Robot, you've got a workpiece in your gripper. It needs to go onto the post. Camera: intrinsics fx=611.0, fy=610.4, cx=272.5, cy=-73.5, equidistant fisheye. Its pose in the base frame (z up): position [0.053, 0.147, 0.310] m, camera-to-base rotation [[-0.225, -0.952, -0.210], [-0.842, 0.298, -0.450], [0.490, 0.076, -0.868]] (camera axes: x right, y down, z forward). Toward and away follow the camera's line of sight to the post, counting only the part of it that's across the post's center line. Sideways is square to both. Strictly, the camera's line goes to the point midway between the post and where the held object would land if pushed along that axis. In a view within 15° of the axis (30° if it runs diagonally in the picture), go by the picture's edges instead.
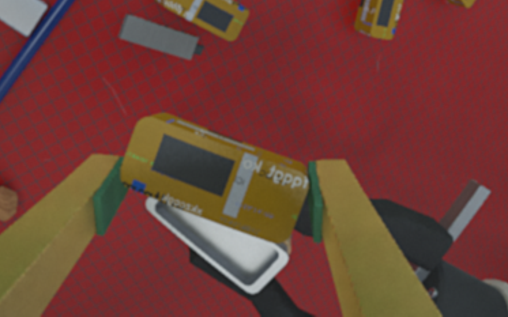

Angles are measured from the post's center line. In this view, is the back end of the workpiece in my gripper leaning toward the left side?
Yes
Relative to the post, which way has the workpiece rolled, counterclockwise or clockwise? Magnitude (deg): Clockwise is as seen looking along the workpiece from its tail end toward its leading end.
21° counterclockwise
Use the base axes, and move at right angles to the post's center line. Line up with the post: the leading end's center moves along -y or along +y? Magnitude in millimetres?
11.2 mm +y
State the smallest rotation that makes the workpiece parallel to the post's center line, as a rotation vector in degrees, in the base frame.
[1, -2, 1]
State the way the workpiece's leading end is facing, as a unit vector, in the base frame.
[-0.44, -0.41, -0.80]
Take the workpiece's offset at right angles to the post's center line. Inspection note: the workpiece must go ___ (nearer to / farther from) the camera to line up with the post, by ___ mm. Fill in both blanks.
Farther from, 22.5 mm
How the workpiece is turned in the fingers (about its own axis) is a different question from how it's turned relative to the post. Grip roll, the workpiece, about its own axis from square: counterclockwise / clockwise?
Clockwise
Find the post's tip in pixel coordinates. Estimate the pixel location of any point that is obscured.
[216, 232]
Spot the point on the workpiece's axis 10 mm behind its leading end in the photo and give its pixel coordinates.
[216, 176]
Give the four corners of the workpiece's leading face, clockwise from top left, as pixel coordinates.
[156, 108], [312, 166], [287, 231], [133, 172]
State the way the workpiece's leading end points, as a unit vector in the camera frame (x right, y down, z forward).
[0.05, 0.24, 0.97]
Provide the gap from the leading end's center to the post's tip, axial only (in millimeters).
10.1
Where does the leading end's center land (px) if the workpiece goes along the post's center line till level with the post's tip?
[224, 165]
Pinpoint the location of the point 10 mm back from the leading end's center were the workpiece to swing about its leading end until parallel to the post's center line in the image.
[217, 177]
